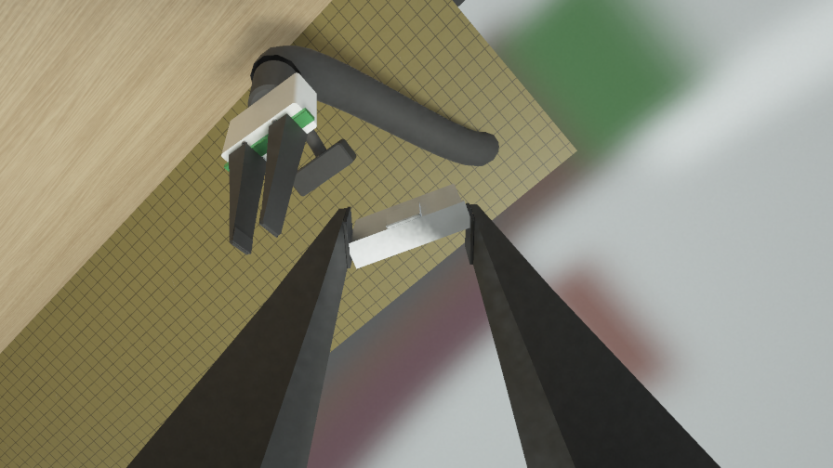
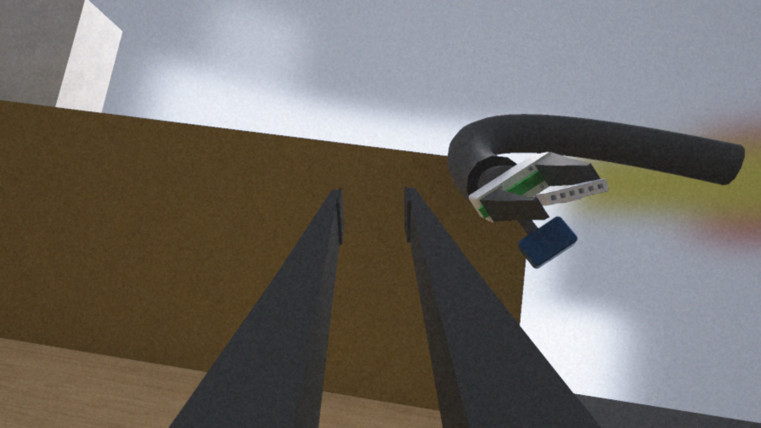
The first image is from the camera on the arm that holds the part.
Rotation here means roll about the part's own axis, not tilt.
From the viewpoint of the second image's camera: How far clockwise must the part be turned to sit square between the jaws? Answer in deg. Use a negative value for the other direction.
-19
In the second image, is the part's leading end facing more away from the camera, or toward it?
toward
